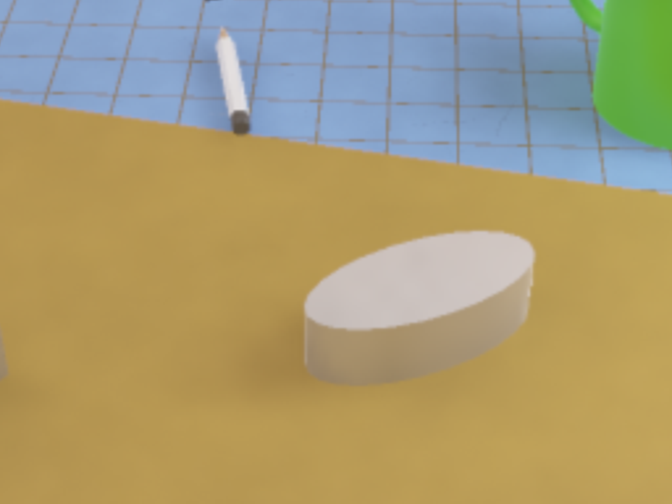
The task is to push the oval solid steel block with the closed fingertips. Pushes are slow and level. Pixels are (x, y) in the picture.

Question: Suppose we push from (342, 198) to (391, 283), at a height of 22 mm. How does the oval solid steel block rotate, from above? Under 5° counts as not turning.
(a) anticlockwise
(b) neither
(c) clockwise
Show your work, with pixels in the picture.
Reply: In the picture, it goes mostly down.
The center of mass is at (420, 306). Projected to the push's height, it's at (421, 291).
The push's line passes left of the center of mass.
Pushing down, left of the center of mass, turns it counterclockwise.
Answer: a
